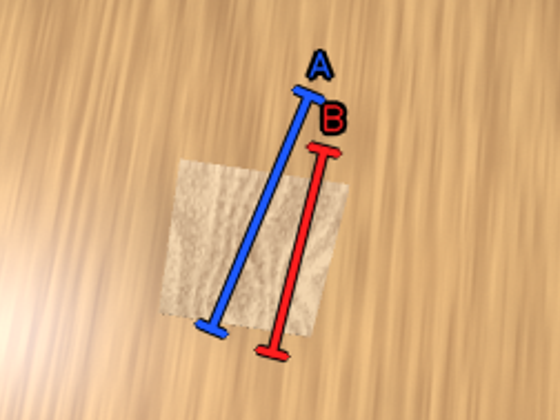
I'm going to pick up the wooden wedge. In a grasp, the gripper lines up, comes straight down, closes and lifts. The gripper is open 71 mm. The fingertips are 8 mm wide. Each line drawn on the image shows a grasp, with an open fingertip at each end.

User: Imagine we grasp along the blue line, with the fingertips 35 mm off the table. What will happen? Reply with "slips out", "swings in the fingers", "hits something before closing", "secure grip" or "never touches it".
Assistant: never touches it
